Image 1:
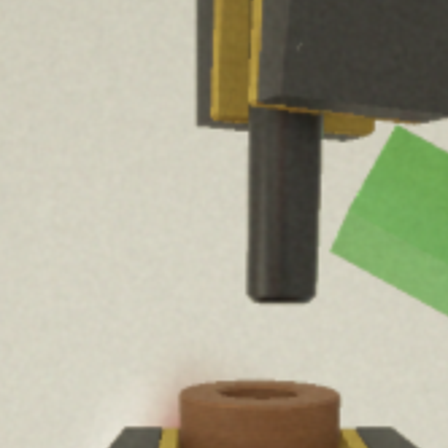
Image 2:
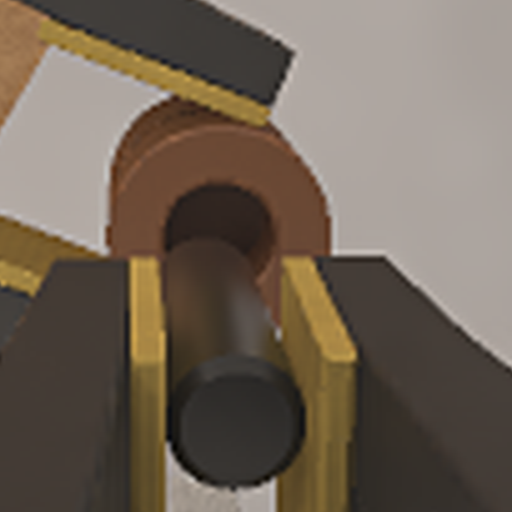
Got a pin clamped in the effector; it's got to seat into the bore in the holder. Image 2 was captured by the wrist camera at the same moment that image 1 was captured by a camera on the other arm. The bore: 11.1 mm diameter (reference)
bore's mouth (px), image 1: (259, 391)
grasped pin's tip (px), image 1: (281, 302)
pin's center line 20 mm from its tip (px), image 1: (285, 138)
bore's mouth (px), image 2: (219, 239)
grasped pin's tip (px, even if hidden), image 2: (204, 286)
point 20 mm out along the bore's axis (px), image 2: (233, 284)
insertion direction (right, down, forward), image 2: [0.01, -0.27, 0.96]
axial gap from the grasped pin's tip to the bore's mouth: 12 mm
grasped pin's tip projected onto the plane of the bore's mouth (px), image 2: (198, 259)
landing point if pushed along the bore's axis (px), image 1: (278, 392)
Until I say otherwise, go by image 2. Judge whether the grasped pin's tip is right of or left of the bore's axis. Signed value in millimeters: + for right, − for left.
-2
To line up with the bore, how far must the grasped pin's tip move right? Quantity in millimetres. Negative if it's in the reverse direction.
2
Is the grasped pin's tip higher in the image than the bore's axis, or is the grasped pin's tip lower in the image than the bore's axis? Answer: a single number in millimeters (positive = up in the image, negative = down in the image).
-2
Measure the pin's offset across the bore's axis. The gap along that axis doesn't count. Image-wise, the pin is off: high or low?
Low
